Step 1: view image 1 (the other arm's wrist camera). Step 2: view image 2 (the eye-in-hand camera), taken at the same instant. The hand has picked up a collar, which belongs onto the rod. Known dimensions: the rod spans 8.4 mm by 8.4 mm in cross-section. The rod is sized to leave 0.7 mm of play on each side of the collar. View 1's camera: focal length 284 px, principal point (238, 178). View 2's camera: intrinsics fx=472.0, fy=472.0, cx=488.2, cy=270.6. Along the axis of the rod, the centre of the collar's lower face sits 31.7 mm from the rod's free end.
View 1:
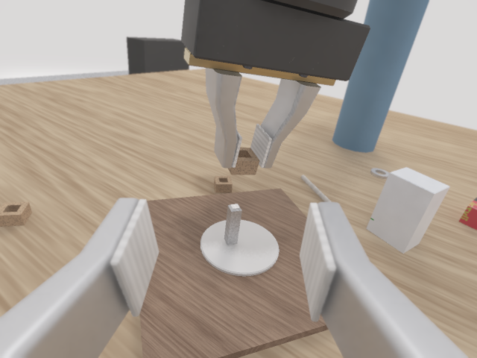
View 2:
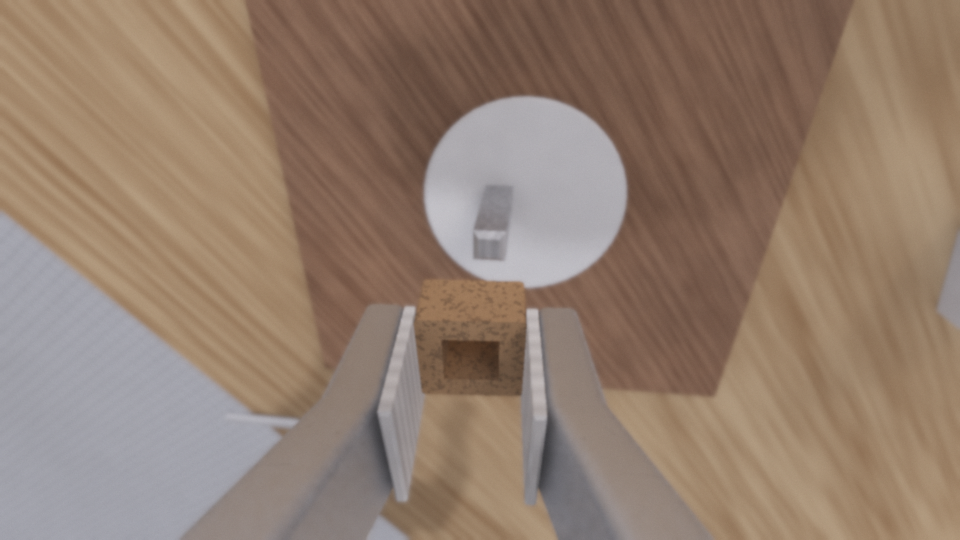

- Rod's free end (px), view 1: (235, 206)
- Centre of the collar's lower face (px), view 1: (239, 167)
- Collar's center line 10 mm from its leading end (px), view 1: (242, 155)
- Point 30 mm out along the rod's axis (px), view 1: (239, 170)
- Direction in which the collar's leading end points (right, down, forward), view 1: [-0.21, 0.82, 0.53]
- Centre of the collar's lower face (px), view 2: (474, 317)
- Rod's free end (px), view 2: (488, 248)
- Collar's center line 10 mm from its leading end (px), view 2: (471, 355)
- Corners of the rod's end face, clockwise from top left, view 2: (478, 238), (499, 239), (498, 258), (478, 257)
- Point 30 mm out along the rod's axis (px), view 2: (474, 319)
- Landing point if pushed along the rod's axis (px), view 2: (489, 242)
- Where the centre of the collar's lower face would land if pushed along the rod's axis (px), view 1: (234, 204)
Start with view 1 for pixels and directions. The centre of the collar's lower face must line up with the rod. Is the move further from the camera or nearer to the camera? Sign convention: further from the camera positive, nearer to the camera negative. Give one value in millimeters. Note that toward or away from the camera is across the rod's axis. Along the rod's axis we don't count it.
-1.6
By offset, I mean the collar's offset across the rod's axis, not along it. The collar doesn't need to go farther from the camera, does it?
No, it doesn't.
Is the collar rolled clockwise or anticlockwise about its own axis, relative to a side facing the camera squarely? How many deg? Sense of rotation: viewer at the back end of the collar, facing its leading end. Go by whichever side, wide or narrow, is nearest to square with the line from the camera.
27° anticlockwise
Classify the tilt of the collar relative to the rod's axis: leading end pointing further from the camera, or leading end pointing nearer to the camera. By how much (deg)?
4° further
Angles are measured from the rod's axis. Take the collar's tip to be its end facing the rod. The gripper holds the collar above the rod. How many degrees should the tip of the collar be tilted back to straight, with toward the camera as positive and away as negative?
+4°
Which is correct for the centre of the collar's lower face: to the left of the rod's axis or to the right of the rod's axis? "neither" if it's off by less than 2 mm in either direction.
neither
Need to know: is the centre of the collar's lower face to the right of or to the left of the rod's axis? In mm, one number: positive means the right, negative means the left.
-0.5
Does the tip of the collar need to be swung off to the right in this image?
Yes.
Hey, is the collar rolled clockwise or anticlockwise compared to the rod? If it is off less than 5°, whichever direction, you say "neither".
neither
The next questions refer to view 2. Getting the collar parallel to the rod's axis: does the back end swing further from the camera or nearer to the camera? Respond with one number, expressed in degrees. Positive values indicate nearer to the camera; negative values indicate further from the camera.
5
